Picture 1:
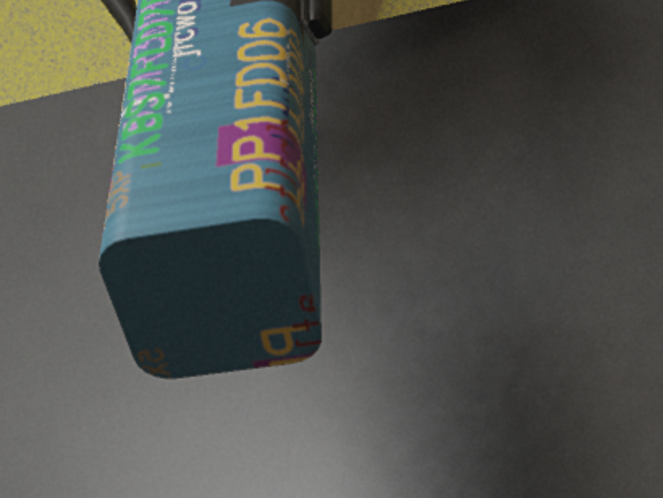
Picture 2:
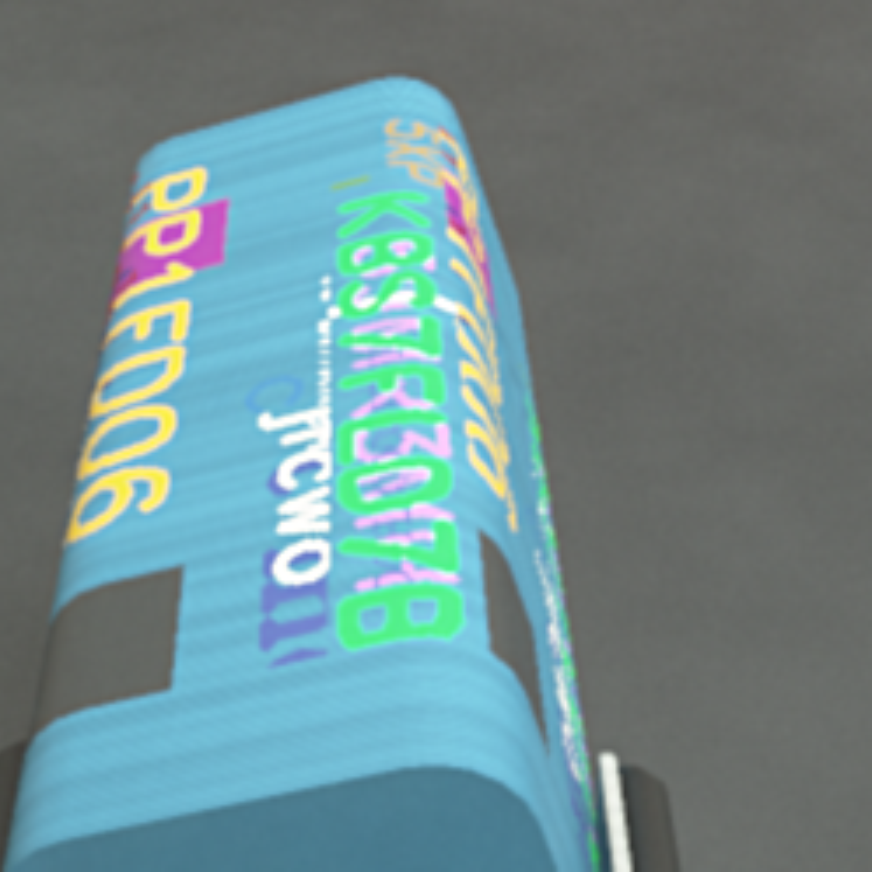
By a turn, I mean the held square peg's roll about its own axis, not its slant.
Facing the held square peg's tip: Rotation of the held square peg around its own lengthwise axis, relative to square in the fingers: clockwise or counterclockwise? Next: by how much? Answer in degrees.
18° clockwise
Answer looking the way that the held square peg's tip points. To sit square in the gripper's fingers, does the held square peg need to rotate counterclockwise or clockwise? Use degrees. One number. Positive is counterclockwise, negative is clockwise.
-18
